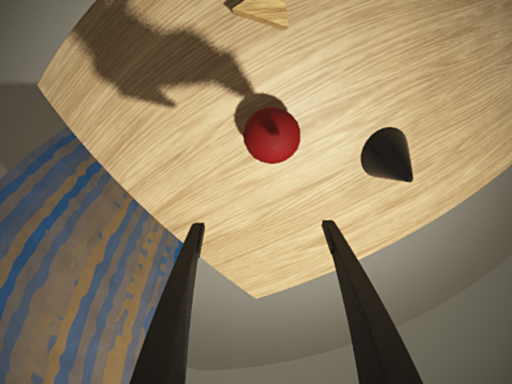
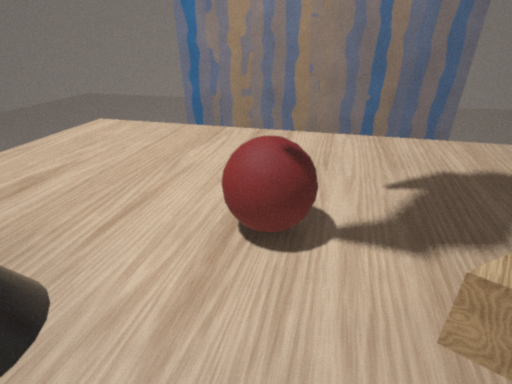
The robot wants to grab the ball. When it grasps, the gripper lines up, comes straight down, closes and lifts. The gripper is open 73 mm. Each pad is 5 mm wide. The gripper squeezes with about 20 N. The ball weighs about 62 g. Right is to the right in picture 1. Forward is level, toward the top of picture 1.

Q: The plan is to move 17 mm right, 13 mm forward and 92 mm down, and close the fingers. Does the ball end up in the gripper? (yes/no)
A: no
